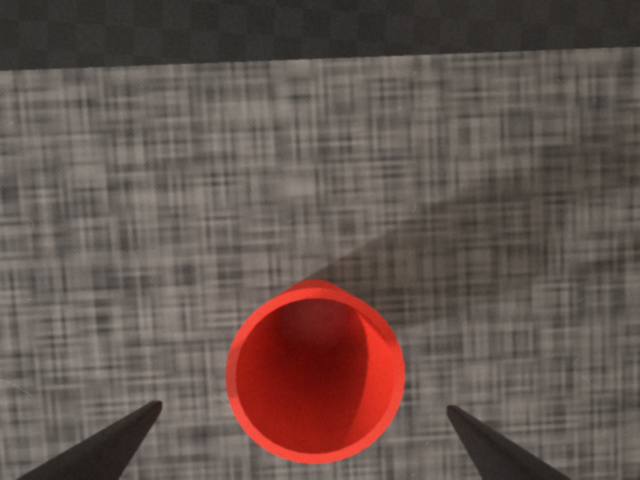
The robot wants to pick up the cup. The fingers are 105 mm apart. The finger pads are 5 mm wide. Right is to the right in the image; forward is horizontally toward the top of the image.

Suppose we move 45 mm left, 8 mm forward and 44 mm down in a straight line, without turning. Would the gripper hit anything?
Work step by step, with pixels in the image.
Path of the gripper's tip: [305, 407] to [213, 345]
Height above the table: 70 mm to 26 mm
After 27 mm, a finger hits the cup at [401, 396].
Answer: Yes.
